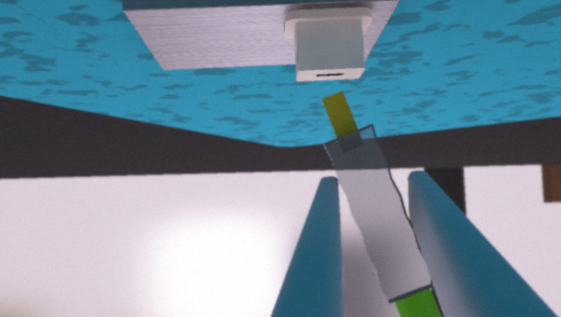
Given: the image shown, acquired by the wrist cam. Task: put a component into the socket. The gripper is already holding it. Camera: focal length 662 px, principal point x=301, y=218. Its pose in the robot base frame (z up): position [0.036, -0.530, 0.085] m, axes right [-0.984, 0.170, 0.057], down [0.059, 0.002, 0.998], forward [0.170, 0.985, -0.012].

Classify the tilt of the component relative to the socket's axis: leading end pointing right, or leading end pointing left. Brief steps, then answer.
Leading end at x=332, y=95
30 mm back along its center line: x=387, y=235
If it were straight, that would be at x=340, y=245
The difference has a component of 47.7 px right
At about 5.06 px/mm, that's 47.7 / 5.06 = 9.4 mm
Its rear end leans asin(9.4 / 30) = 18° that way, so its leading end points left
Final answer: left
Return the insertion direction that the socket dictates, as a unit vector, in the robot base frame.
[0.00, 0.00, -1.00]
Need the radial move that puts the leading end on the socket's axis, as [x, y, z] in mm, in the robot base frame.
[0.4, 1.4, 0.0]
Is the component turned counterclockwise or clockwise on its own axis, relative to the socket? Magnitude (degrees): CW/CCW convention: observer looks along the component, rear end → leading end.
7 deg counterclockwise
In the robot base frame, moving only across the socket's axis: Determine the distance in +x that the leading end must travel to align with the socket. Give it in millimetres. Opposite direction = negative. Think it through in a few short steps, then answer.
Move right ≈ -0.2 mm, along [-0.99, 0.11, 0.00]
Move away from the camera ≈ 1.4 mm, along [0.11, 0.99, 0.00]
x: -0.2 × -0.99 + 1.4 × 0.11 = 0.4 mm
Final answer: 0.4
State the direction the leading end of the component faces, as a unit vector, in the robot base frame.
[0.31, -0.06, -0.95]
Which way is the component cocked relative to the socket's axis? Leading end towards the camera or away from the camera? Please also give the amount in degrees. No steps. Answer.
1 deg towards
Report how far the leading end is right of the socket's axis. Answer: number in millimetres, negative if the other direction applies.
0.2
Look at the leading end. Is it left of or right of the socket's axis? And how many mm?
0.2 mm right
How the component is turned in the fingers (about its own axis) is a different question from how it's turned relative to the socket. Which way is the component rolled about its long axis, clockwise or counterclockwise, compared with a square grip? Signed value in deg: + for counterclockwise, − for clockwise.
0
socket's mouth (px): x=329, y=74
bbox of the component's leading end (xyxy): [321, 90, 342, 99]
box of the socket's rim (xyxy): [317, 73, 342, 76]
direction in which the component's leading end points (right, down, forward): [-0.37, -0.93, 0.01]
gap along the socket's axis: 4.4 mm
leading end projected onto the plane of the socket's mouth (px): x=330, y=73
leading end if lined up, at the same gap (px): x=331, y=96
